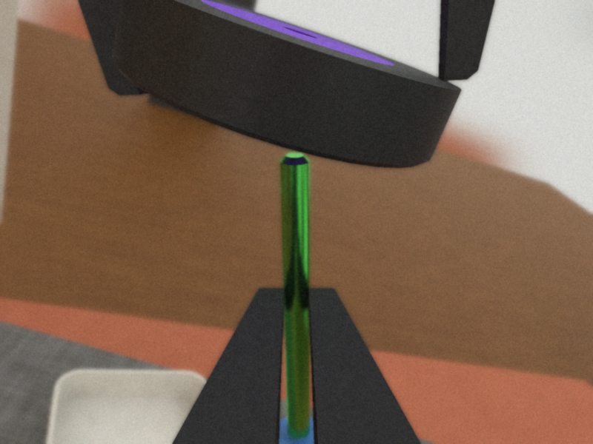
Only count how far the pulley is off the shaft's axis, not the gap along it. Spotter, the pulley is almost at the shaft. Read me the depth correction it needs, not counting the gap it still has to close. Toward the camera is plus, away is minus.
-3.0 mm
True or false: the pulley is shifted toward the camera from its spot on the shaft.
True
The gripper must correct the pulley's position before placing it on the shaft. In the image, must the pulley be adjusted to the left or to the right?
To the right
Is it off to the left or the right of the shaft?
left
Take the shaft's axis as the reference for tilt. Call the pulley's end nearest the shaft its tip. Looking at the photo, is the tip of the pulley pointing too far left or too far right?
It's pointing too far left.
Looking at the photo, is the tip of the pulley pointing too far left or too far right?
It's pointing too far left.
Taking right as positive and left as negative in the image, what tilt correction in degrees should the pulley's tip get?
18°
